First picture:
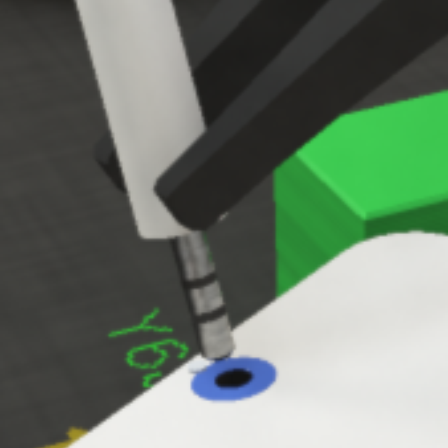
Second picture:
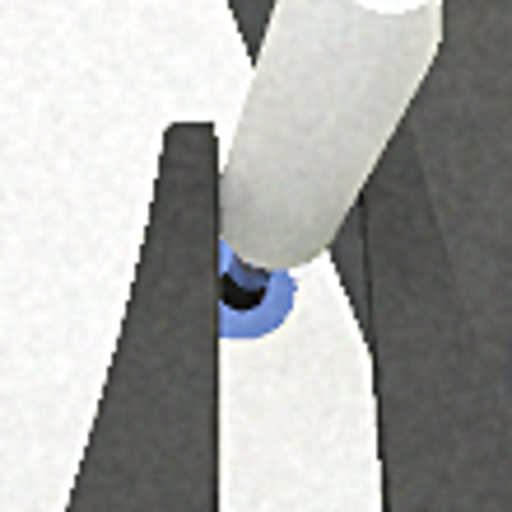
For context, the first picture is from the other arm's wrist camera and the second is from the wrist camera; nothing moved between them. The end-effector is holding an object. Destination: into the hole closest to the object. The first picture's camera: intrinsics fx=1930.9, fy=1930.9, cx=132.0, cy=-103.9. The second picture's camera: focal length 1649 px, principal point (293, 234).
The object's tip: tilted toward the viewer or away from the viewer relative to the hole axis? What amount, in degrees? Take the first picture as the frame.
8° toward
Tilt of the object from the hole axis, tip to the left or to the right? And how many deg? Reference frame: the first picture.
5° right
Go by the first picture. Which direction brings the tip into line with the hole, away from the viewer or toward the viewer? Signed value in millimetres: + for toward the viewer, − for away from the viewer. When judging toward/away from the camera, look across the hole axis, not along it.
0.3
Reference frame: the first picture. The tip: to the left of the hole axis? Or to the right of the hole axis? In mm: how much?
1.0 mm left
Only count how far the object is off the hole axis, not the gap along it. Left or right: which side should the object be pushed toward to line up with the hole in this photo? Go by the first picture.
right
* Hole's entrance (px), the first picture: (233, 379)
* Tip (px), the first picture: (219, 356)
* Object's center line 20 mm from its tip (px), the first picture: (167, 163)
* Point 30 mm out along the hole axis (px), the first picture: (184, 95)
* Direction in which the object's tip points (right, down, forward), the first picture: [0.26, 0.96, 0.10]
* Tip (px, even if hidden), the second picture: (250, 269)
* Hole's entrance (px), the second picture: (242, 287)
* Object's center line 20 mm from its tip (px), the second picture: (289, 179)
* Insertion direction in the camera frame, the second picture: [0.01, 0.30, 0.95]
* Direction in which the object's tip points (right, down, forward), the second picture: [-0.16, 0.32, 0.94]
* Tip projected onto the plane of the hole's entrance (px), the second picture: (251, 278)
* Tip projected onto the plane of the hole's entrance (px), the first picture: (223, 379)
